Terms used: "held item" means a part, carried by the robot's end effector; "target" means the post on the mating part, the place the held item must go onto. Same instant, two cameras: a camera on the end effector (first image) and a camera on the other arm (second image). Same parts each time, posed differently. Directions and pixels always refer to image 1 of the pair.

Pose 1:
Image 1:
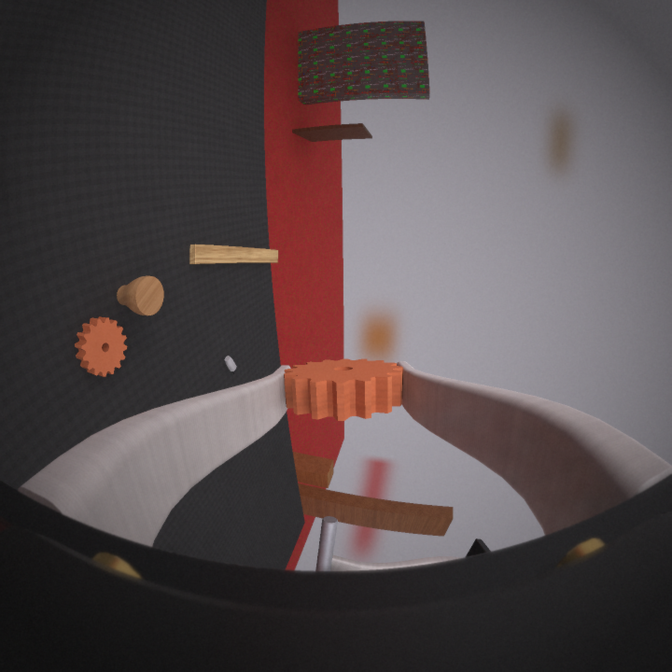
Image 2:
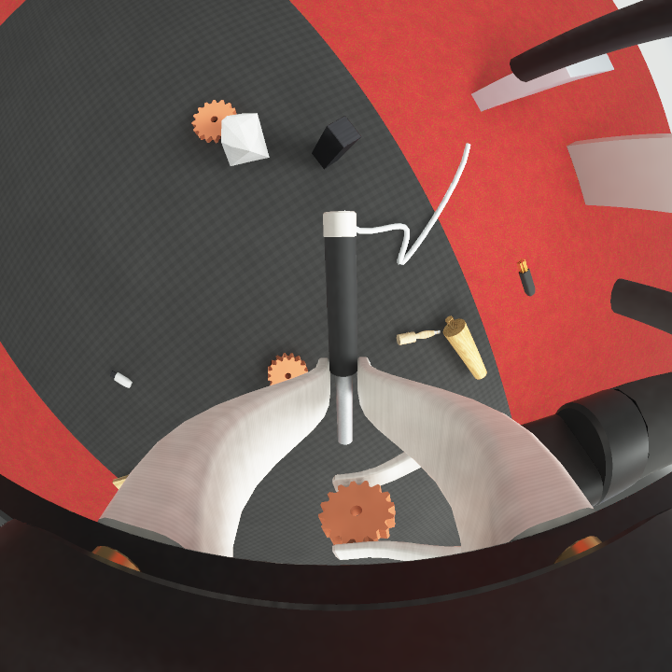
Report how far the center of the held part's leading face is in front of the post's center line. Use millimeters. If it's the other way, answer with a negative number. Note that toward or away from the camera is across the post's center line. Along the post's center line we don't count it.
5.5
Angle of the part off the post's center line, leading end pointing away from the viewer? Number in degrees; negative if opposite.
10
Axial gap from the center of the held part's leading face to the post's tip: 54.8 mm

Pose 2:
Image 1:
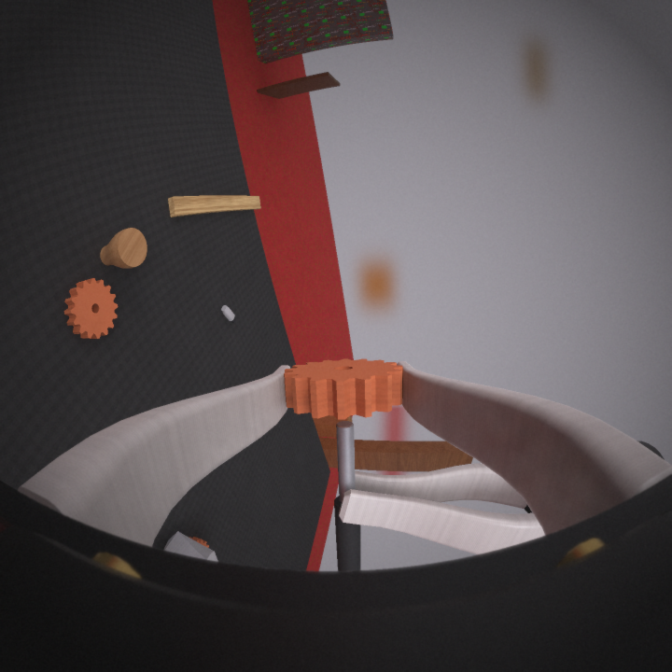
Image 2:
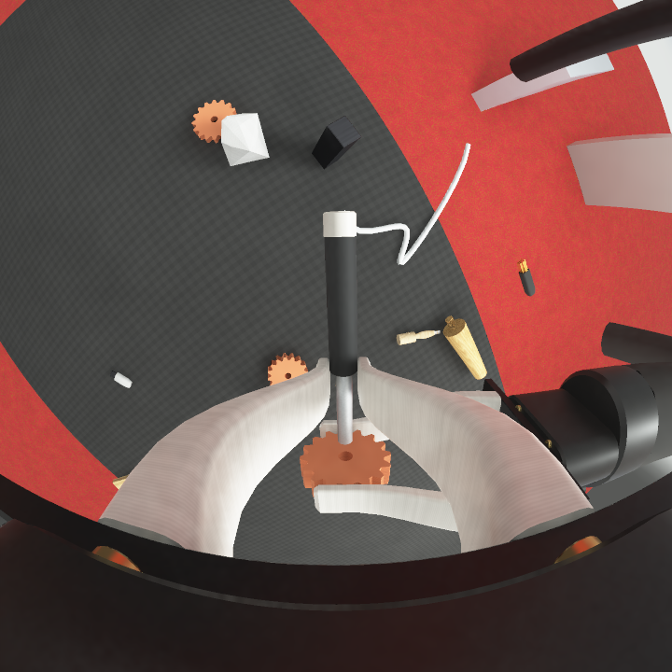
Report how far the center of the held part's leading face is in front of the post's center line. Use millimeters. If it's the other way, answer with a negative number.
0.0
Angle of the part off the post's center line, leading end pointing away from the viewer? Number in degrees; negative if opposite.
0
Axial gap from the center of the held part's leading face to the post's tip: 9.8 mm
